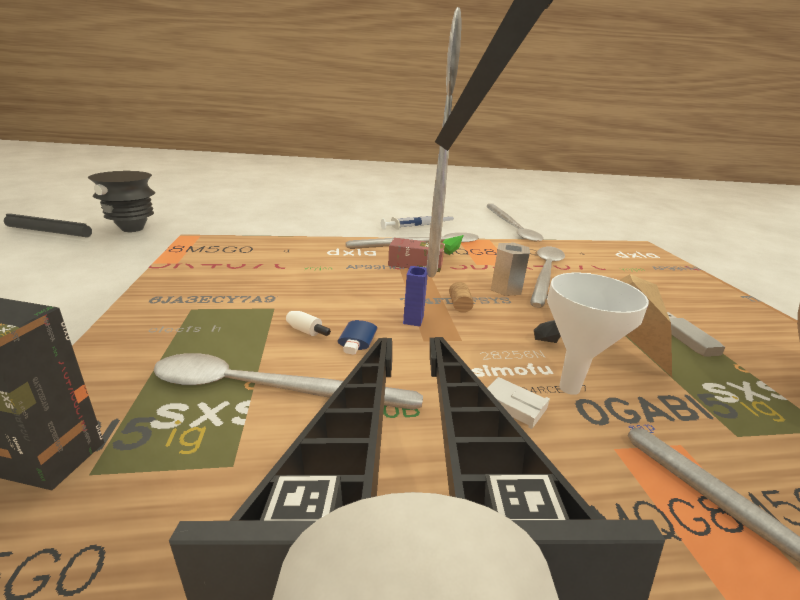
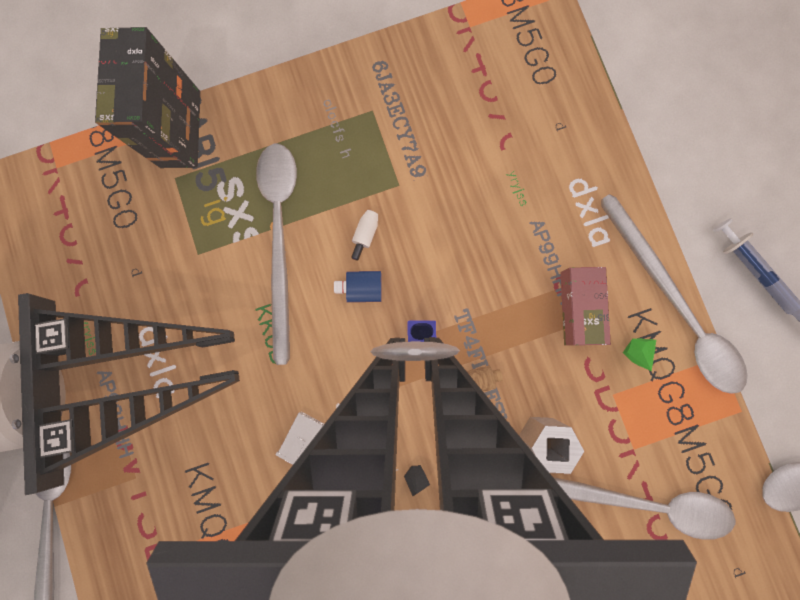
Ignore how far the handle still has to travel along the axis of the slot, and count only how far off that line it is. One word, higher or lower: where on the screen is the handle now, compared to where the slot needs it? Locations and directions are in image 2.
lower
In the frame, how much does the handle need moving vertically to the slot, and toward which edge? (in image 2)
10 mm, toward the top edge
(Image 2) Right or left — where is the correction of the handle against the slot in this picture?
Right
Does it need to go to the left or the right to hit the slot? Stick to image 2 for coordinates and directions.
right
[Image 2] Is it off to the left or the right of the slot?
left
